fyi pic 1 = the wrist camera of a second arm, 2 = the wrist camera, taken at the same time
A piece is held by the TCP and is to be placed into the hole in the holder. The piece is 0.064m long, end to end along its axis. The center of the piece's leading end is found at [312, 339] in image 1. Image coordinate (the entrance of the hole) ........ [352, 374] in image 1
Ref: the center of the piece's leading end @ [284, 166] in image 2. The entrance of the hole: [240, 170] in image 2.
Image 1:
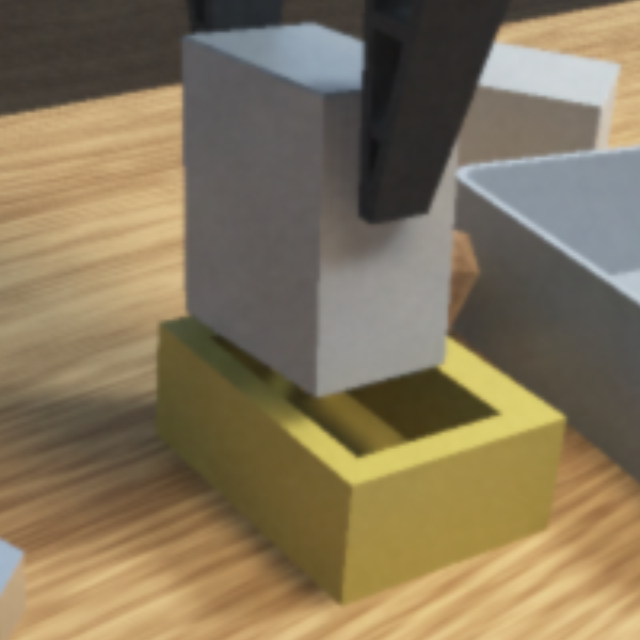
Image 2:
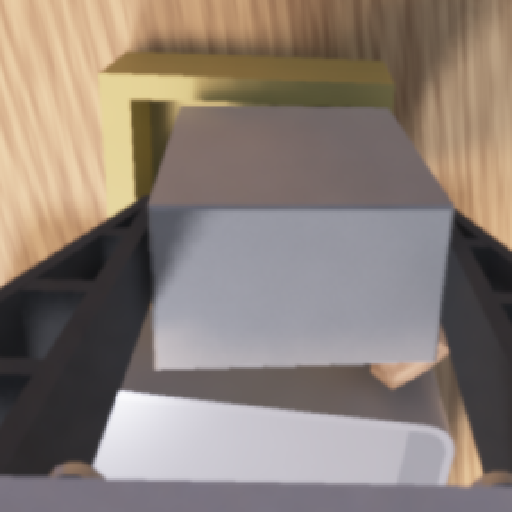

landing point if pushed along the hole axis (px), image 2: [284, 161]
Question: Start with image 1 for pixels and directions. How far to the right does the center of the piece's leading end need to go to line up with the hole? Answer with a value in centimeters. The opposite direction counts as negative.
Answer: +0.97
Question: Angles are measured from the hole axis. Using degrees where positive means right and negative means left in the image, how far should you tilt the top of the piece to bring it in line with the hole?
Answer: 3°
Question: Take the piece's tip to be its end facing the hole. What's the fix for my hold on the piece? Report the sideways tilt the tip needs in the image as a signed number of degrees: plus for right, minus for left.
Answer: -3°
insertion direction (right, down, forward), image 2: [-0.02, -0.33, 0.94]
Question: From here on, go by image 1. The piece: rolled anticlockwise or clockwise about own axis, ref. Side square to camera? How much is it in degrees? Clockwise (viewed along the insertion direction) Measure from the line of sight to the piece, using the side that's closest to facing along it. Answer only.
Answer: anticlockwise, 34°
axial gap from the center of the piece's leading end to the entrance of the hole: 0.39 cm
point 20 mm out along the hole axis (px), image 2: [233, 199]
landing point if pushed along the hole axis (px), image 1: [310, 354]
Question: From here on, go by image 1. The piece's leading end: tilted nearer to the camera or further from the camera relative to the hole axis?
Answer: nearer
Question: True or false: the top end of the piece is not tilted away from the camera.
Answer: False
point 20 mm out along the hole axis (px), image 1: [360, 293]
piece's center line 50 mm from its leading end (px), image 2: [296, 254]
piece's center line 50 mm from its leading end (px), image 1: [316, 121]
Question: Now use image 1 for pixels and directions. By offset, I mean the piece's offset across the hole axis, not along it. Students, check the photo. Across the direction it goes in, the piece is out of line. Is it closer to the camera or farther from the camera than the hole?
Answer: Farther
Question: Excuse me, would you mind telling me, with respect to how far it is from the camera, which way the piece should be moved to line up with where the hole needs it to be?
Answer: Nearer the camera
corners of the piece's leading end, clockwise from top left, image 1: [189, 313], [307, 288], [440, 365], [317, 398]
